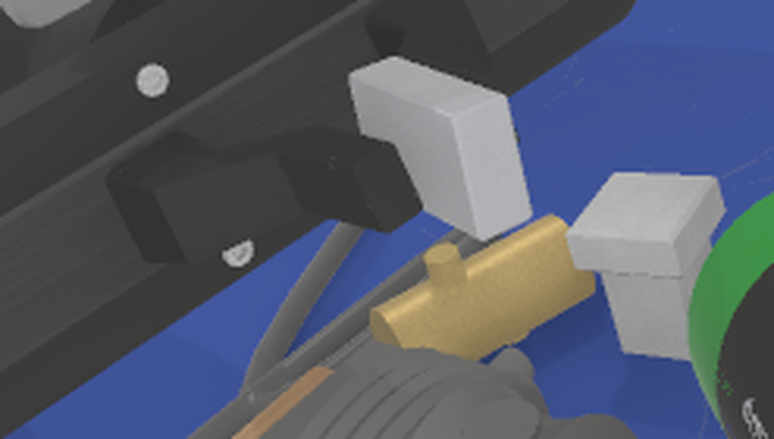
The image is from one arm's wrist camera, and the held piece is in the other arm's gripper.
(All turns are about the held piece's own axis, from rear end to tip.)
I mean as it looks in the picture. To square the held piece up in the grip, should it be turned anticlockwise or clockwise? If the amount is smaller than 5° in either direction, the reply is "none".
anticlockwise

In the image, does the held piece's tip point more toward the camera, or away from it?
toward

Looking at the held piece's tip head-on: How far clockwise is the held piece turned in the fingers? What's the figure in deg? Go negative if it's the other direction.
10
